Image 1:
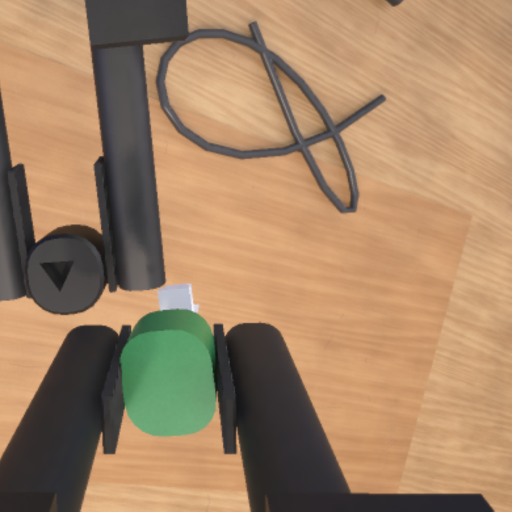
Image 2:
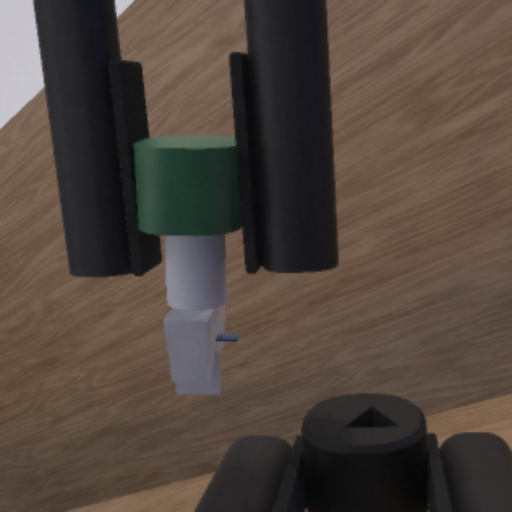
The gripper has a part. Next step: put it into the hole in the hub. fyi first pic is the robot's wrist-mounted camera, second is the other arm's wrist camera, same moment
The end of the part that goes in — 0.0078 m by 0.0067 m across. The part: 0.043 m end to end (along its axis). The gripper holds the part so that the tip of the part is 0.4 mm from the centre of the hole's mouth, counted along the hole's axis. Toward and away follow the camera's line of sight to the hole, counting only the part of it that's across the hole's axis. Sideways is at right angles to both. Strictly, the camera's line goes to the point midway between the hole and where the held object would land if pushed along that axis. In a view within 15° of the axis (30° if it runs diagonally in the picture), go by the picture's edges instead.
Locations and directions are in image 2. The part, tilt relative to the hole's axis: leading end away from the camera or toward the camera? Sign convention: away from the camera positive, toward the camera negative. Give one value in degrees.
1

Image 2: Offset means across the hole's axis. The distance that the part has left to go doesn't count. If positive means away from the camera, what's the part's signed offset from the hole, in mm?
+17.1 mm

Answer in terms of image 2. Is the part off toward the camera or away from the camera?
away from the camera
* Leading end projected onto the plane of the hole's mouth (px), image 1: (184, 313)
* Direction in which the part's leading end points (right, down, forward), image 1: [0.13, -0.11, 0.99]
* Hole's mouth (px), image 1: (57, 272)
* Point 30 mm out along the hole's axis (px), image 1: (26, 306)
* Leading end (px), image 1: (184, 314)
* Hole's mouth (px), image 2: (371, 420)
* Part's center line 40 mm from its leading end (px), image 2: (191, 159)
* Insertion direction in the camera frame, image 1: [0.06, -0.12, 0.99]
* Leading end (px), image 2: (200, 389)
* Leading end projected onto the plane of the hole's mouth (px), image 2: (200, 391)
